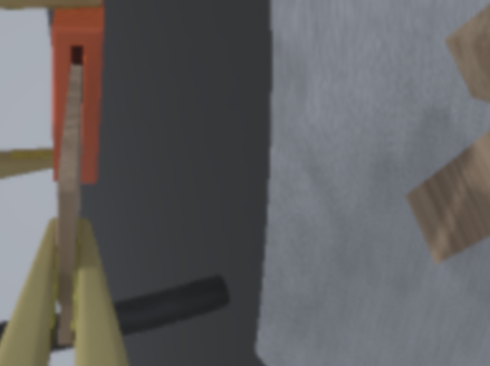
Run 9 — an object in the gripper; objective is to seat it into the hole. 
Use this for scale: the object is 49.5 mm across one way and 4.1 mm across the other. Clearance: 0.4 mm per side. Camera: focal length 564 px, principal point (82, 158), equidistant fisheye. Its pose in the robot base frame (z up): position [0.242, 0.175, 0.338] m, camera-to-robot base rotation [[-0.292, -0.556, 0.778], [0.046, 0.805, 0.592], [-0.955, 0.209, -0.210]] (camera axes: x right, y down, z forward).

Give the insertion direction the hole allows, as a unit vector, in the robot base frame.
[0.95, 0.00, -0.31]
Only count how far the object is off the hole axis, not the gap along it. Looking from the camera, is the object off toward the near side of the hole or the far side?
Far side
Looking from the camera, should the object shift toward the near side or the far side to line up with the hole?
Near side
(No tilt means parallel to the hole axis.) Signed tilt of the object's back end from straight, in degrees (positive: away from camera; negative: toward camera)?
-8.5°
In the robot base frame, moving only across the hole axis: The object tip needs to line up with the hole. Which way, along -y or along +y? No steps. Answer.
-y
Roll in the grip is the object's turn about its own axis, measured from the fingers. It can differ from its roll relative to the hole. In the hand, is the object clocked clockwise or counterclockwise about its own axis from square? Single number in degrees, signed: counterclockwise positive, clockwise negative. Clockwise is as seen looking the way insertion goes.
0.0
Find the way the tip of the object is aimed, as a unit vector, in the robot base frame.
[0.94, 0.15, -0.30]
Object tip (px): (76, 127)
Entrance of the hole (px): (76, 105)
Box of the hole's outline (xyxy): [69, 45, 84, 159]
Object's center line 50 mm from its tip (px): (71, 197)
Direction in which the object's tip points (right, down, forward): [0.02, -0.47, 0.88]
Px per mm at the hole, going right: 2.6
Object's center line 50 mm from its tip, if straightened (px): (70, 216)
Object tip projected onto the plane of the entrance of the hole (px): (76, 117)
